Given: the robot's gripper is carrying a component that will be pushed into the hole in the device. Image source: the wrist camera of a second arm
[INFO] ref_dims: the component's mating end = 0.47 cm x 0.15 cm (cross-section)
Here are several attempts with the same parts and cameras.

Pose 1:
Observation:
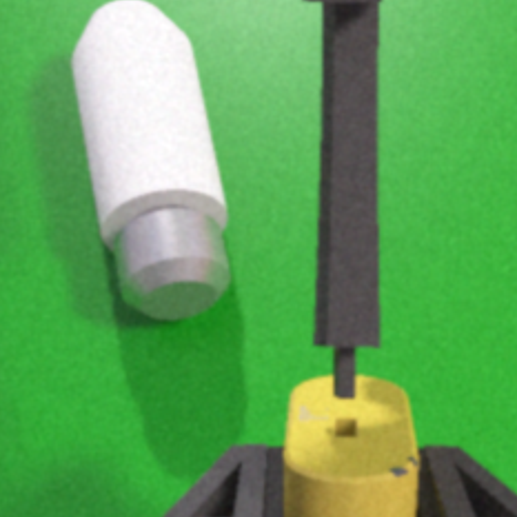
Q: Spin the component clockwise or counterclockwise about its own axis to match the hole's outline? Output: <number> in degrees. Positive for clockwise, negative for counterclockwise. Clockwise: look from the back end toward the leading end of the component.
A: 6
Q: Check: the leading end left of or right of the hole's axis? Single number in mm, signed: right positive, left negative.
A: -0.3
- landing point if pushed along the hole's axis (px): (342, 449)

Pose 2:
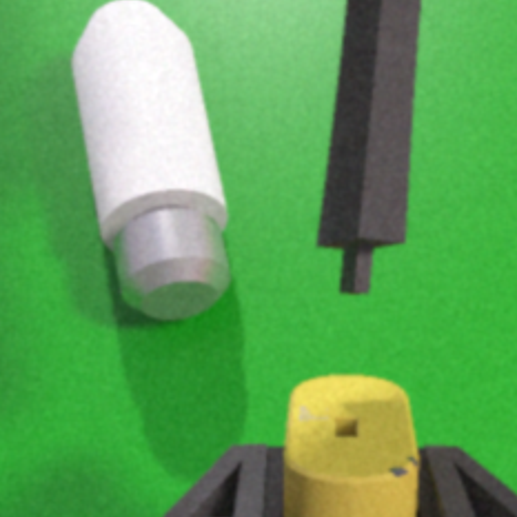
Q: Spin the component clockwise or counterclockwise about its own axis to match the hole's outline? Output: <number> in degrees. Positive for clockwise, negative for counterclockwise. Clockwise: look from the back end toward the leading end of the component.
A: 18
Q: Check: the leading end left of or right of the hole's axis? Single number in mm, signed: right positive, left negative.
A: 0.4
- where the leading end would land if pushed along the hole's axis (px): (350, 415)

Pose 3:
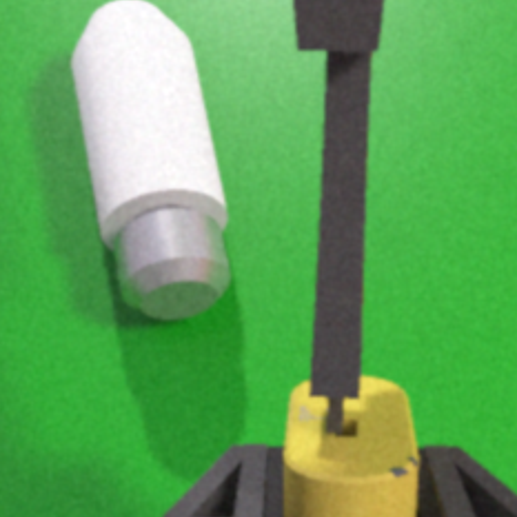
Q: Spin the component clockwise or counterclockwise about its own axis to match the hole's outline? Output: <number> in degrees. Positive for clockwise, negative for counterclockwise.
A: -2
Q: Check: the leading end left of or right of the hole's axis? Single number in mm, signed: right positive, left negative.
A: -1.1
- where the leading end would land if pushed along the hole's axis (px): (334, 430)

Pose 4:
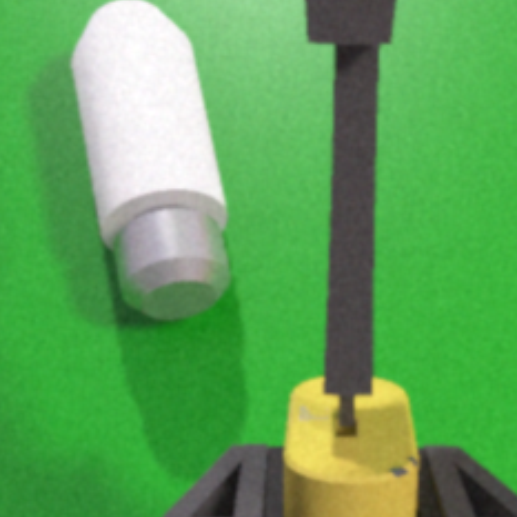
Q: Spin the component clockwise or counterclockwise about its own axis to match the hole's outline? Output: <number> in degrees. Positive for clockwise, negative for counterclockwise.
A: 0
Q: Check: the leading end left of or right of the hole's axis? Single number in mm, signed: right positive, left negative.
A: 0.0
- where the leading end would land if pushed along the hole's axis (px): (346, 426)
